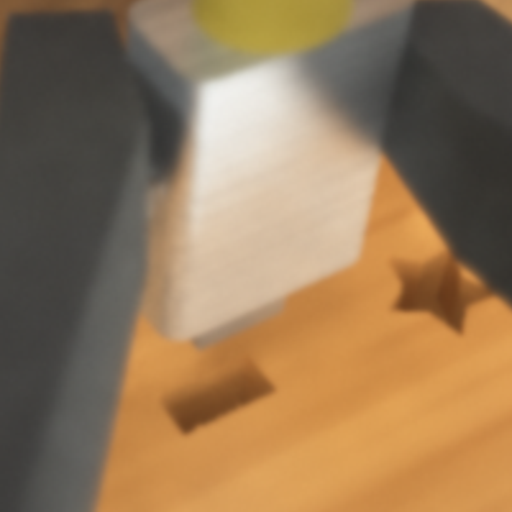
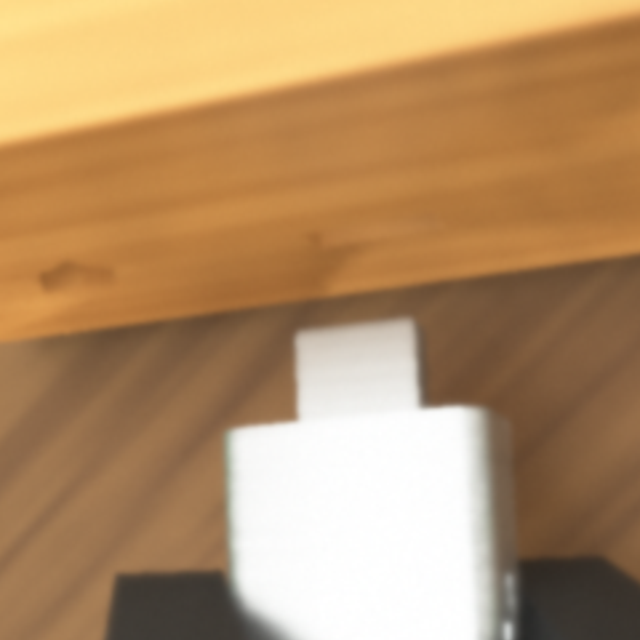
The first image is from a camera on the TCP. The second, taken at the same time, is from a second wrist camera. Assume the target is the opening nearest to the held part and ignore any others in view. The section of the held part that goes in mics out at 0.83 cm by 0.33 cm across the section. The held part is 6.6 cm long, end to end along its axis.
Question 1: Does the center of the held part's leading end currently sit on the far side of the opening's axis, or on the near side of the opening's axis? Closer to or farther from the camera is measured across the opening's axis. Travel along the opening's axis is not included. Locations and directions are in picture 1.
far side

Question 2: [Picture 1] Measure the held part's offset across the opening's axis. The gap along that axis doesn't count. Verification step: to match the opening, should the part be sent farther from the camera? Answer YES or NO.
NO

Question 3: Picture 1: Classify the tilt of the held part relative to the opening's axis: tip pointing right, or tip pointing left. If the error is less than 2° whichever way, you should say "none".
none

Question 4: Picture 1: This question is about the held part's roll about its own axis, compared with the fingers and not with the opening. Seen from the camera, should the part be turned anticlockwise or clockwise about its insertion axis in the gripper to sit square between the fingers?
Clockwise

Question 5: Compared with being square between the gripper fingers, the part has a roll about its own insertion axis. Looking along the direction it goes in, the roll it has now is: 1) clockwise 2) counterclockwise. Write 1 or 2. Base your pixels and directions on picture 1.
2

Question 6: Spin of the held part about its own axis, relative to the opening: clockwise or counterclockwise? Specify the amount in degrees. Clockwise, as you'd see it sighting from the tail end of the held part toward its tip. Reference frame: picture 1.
0°

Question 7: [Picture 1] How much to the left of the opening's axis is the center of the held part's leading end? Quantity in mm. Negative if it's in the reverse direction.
-0.2
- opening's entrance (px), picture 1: x=216, y=394
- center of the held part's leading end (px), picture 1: x=228, y=317
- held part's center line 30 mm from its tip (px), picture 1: x=267, y=35
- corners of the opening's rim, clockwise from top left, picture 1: x=155, y=397, x=247, y=354, x=277, y=390, x=184, y=435
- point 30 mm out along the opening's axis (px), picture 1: x=249, y=128
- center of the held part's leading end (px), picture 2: x=360, y=328
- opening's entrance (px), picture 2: x=374, y=230
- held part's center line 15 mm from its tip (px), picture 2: x=370, y=542
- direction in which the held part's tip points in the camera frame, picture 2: [-0.02, -0.99, 0.12]
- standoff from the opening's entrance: 6.2 mm
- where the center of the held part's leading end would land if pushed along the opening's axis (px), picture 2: x=355, y=241
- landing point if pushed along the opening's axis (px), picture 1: x=221, y=366

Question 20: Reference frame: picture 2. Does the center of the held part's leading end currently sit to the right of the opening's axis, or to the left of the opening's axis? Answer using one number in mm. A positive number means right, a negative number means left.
-1.3

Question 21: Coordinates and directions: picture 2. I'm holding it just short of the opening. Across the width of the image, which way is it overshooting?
To the left.
